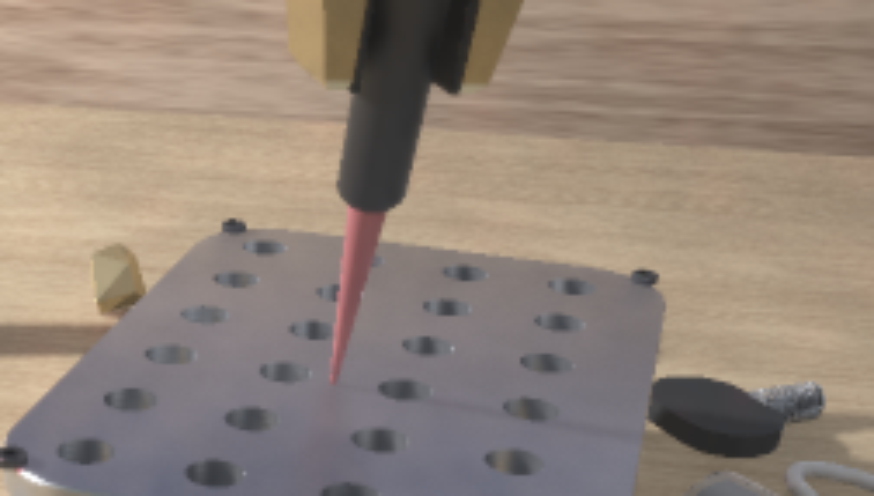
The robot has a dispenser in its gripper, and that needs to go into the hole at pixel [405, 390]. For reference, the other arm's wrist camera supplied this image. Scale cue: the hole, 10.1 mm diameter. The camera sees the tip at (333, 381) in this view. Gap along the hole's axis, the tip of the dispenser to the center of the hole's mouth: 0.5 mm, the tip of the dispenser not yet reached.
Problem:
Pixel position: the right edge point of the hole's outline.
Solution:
(433, 392)
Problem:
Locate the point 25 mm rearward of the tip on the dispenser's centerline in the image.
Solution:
(350, 293)
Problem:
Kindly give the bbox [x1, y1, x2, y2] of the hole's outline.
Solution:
[378, 379, 433, 401]
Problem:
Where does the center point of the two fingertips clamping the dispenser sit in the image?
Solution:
(384, 79)
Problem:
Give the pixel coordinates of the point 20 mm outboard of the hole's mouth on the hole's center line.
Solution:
(420, 284)
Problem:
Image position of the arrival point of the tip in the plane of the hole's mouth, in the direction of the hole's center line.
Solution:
(332, 384)
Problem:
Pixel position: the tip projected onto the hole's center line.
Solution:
(405, 387)
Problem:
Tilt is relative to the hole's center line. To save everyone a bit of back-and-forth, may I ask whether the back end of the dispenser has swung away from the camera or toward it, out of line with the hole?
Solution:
Toward
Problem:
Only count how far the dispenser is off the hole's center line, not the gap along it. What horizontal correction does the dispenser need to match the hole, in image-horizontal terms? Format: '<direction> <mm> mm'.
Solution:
right 13.4 mm
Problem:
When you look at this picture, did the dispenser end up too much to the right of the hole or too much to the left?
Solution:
left
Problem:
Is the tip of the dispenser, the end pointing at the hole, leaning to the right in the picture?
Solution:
No
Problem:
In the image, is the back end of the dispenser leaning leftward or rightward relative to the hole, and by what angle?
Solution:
Rightward, 4°
